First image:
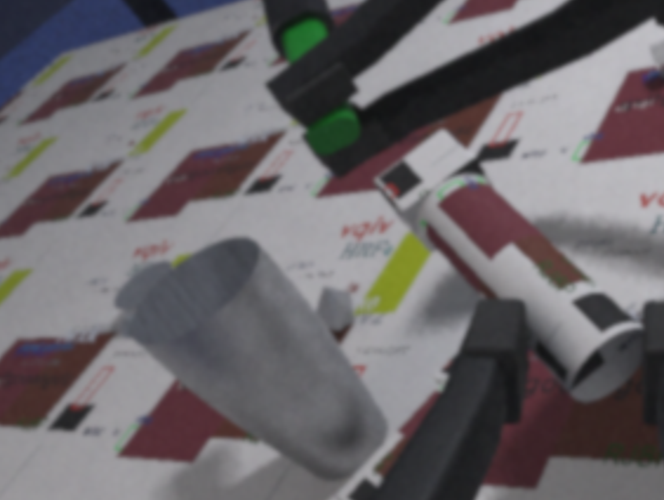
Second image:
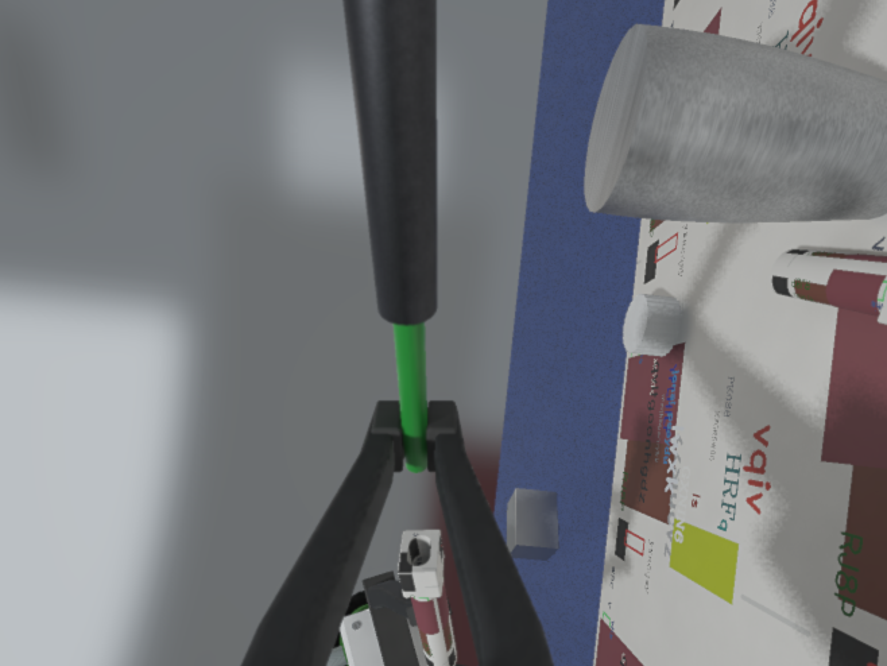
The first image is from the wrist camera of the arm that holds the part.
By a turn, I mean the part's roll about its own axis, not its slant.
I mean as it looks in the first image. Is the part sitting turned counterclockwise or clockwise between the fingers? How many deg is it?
Counterclockwise, 20°
